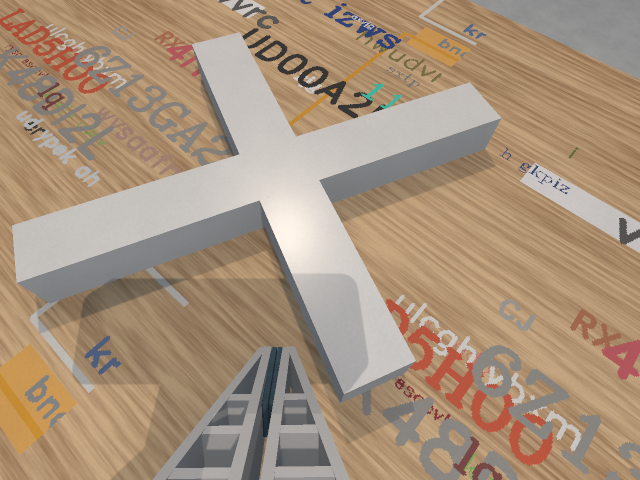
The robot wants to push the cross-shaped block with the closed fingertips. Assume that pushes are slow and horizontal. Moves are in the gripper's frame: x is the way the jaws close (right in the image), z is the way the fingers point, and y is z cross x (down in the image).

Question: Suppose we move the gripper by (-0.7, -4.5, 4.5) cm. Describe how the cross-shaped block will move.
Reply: It slides along with almost no turn.

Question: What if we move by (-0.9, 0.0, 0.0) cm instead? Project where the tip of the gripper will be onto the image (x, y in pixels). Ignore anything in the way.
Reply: (244, 361)

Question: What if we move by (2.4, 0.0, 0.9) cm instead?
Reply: (361, 342)

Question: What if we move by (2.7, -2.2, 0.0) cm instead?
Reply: (379, 285)

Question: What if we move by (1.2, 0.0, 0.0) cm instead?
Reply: (321, 360)

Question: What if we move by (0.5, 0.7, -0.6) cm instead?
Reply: (296, 395)

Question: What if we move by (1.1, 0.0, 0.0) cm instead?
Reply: (316, 360)
